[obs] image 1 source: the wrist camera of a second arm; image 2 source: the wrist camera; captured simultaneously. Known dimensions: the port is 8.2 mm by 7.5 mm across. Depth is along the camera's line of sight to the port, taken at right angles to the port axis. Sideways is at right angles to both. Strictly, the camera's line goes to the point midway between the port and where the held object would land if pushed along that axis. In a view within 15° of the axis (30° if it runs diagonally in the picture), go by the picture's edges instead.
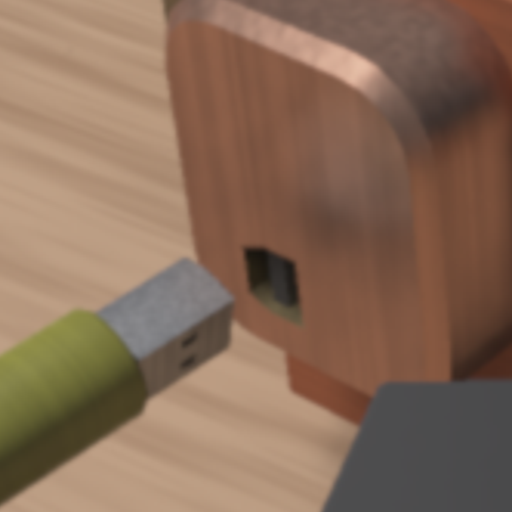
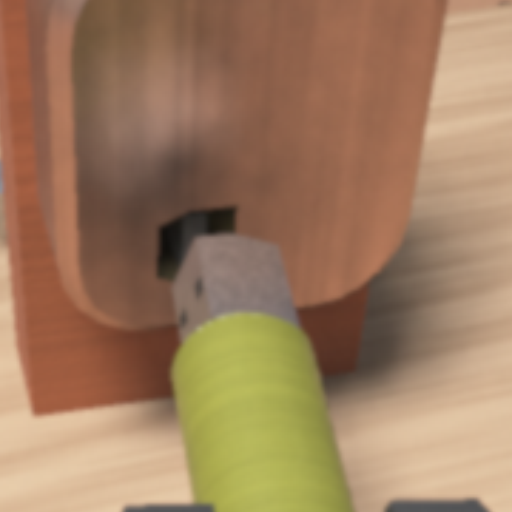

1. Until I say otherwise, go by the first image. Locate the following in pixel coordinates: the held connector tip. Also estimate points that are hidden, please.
(209, 297)

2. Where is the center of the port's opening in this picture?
(272, 282)

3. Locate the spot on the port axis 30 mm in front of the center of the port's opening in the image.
(47, 439)

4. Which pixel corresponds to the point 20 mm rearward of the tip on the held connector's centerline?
(42, 403)

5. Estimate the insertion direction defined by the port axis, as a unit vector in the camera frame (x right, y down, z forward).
[0.63, -0.53, 0.57]

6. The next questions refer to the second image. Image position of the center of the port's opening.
(196, 248)

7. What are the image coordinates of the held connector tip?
(221, 270)

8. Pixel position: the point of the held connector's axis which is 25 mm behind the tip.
(266, 477)

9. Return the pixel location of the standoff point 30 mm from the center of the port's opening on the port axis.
(285, 462)

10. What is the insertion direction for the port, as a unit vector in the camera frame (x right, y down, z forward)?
[-0.19, -0.73, 0.66]

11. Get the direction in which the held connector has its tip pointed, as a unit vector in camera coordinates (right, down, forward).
[-0.08, -0.78, 0.63]

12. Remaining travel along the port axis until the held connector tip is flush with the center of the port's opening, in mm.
8 mm

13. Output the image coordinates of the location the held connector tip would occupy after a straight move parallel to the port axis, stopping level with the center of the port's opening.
(198, 217)

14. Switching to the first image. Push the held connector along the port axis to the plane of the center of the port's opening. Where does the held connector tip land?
(270, 256)

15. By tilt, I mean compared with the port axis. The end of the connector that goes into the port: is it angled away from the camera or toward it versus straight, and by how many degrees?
Toward the camera, 7°

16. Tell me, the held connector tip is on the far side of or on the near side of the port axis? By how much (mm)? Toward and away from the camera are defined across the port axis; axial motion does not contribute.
Near side, 2 mm

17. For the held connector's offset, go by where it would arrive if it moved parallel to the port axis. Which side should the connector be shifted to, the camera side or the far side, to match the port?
The far side, 2 mm.

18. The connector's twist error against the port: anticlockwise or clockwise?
The twist error is clockwise.

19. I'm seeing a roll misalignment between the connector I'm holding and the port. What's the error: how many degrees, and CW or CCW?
20° CW

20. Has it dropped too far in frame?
No

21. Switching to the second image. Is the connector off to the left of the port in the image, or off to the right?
It's off to the right.
